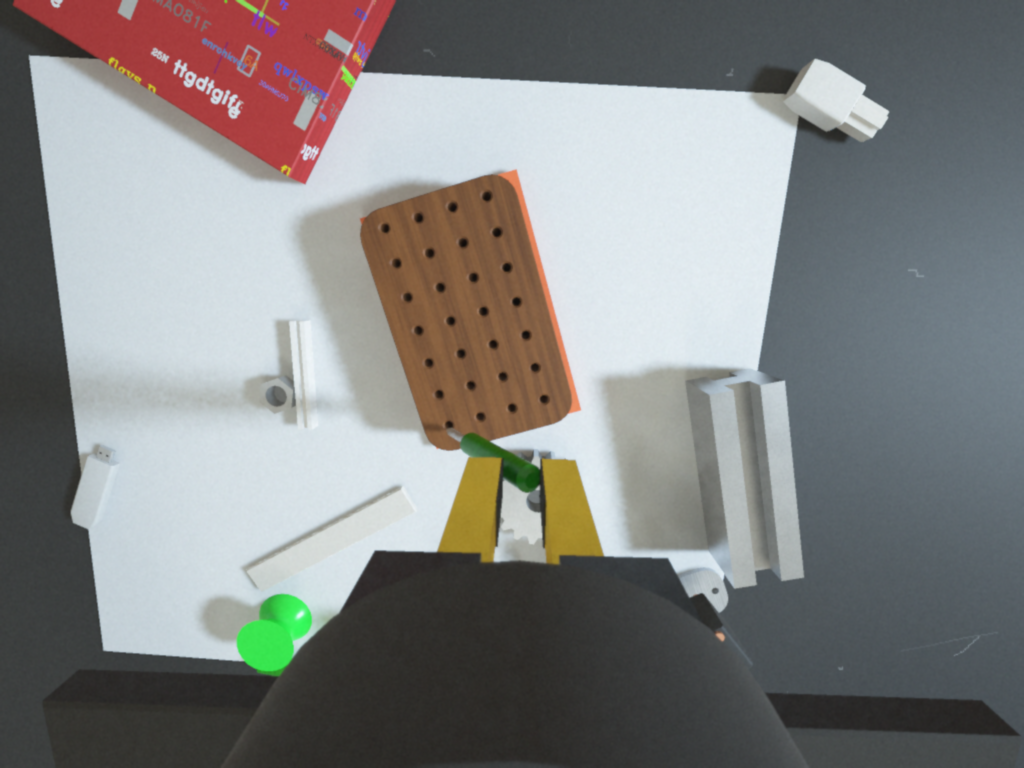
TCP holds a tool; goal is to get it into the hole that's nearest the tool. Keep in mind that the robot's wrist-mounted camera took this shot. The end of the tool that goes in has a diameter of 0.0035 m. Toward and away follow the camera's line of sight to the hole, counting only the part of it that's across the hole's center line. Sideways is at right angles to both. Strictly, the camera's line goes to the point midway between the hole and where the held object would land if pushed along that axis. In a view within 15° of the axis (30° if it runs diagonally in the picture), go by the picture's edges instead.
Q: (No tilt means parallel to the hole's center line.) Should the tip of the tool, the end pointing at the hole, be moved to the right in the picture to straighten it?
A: Yes
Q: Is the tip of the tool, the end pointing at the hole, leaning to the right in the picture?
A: No
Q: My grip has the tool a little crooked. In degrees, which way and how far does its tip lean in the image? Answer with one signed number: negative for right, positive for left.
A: 23°
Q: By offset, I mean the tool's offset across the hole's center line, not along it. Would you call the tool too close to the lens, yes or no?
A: No
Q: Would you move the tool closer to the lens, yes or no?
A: Yes
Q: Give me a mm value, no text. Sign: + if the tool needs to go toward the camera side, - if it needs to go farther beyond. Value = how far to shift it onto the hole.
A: 1.9
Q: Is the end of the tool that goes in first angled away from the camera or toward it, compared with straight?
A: away
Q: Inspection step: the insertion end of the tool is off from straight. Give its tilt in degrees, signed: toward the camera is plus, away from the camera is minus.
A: -18°
